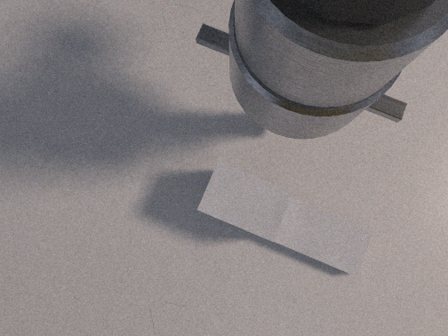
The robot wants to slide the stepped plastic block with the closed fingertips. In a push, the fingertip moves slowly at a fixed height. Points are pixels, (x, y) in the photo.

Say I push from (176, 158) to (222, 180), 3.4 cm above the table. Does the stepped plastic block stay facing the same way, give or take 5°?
Yes.
